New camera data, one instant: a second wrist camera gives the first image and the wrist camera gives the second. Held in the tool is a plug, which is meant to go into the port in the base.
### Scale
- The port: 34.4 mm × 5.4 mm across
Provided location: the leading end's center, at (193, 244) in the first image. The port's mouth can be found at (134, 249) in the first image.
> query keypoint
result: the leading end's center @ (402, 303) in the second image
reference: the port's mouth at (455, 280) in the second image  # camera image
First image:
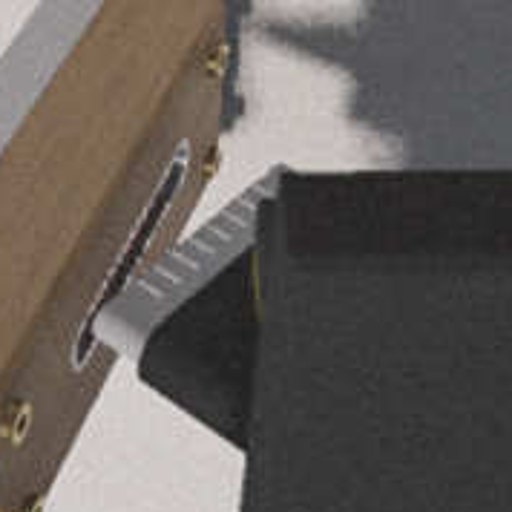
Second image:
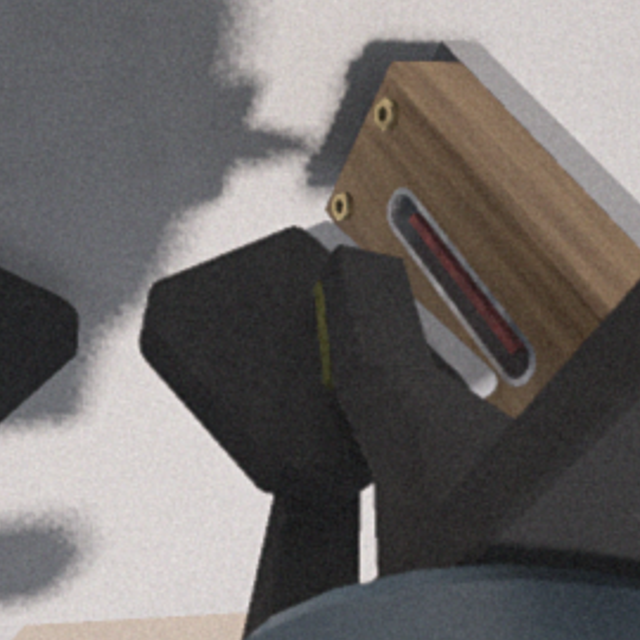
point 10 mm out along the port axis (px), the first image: (215, 272)
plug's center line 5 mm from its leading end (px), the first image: (228, 266)
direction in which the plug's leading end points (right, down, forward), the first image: [-0.72, -0.50, 0.48]
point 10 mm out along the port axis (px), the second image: (396, 286)
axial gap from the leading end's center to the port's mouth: 7.2 mm
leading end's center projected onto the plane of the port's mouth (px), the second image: (443, 299)
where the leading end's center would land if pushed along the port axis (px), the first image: (133, 228)

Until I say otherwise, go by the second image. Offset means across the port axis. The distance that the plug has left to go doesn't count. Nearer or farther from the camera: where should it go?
nearer

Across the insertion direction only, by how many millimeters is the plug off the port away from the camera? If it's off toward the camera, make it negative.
+2.7 mm

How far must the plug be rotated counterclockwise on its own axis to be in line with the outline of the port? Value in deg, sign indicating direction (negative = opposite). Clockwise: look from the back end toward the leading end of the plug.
+3

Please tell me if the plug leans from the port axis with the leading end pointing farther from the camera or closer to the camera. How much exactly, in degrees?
13° farther

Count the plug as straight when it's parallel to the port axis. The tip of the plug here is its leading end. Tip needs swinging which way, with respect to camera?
Toward the camera.

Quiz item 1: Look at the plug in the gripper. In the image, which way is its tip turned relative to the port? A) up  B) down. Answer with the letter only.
A

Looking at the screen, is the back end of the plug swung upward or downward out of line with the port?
downward

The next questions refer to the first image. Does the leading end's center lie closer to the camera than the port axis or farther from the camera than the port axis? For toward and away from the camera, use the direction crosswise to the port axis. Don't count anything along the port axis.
closer

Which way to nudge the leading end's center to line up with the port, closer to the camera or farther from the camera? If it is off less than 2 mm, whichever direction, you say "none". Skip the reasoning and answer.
farther
